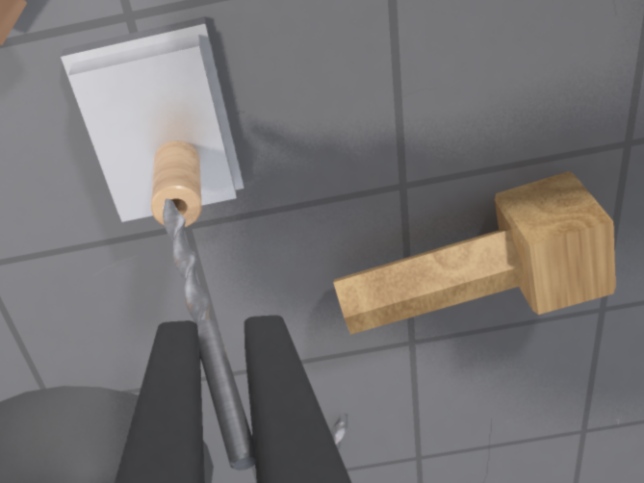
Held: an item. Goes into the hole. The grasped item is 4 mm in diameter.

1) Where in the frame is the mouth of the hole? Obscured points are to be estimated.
[176, 208]

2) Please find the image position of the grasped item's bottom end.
[170, 206]

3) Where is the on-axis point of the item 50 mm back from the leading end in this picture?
[235, 431]

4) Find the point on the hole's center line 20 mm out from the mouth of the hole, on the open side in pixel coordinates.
[175, 268]

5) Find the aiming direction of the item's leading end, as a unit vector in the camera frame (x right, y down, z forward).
[-0.24, -0.68, 0.69]

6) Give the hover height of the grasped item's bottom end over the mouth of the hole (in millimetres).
11.2 mm

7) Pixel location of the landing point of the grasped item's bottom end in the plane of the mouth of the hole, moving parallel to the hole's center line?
[171, 175]

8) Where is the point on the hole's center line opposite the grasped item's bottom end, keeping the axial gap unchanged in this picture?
[176, 240]

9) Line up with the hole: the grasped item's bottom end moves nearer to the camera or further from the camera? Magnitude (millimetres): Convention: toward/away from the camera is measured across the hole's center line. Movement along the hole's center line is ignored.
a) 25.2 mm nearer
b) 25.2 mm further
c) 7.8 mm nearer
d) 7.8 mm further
d

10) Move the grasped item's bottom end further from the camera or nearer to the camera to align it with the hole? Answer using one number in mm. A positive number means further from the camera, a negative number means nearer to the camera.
+7.8

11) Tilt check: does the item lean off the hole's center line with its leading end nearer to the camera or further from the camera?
nearer

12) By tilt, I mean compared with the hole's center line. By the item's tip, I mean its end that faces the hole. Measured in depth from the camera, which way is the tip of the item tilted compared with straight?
Toward the camera

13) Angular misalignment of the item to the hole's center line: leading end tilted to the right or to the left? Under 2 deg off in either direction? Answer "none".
left

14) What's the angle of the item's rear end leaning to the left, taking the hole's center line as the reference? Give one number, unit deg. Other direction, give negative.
-11
